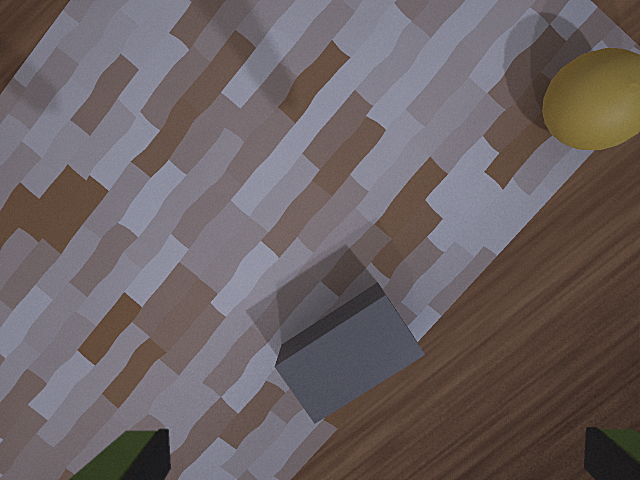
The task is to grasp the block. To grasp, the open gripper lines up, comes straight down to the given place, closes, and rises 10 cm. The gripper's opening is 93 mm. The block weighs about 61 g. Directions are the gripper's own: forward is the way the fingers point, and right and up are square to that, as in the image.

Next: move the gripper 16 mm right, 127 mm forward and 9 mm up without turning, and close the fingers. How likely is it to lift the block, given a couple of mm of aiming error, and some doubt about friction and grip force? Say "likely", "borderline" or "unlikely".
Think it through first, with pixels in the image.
Open fingertips: [290, 287] and [465, 285]
Their height above the table: 7 mm
Way in: clear.
The fingers overlap it by 23 mm from their tips.
They meet a corner or a slope.
That's too steep for friction to hold.
Answer: unlikely

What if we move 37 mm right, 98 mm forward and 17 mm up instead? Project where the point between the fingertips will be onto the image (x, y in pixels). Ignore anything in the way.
[430, 282]

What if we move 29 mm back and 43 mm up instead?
[397, 290]
